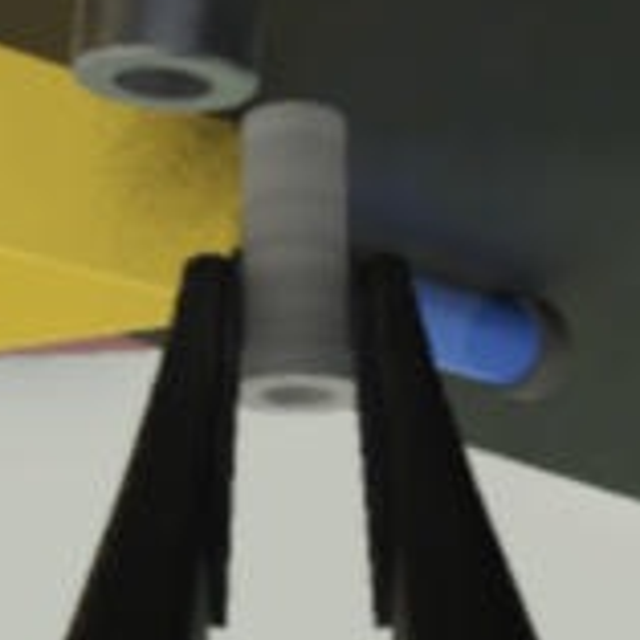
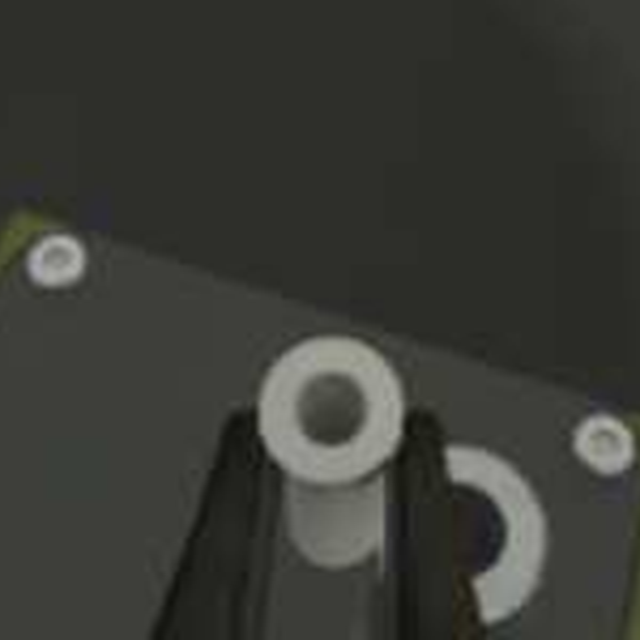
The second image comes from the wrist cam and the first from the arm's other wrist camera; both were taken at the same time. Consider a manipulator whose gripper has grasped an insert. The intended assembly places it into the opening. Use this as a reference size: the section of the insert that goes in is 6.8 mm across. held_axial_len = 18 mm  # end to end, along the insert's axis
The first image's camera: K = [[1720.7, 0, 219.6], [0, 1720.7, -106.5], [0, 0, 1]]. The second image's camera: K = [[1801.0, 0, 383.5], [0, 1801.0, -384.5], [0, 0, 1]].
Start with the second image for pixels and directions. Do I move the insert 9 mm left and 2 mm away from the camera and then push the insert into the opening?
Not yet. That move goes the wrong way. Swing the insert's rear end 3° right and 7° away from the camera, pivoting on its tip. Shift the insert 9 mm right and 2 mm away from the camera. Then slide it straight in.
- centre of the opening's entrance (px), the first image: (163, 84)
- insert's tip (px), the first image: (293, 123)
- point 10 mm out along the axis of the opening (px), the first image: (149, 229)
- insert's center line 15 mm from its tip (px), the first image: (296, 345)
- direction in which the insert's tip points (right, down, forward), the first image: [0.01, -0.86, 0.51]
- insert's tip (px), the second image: (336, 515)
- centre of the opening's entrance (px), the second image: (459, 529)
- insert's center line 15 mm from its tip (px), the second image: (331, 428)
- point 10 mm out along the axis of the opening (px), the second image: (473, 459)
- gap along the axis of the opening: 2 mm
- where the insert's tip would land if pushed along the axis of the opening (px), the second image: (334, 531)
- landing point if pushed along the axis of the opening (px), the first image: (295, 89)
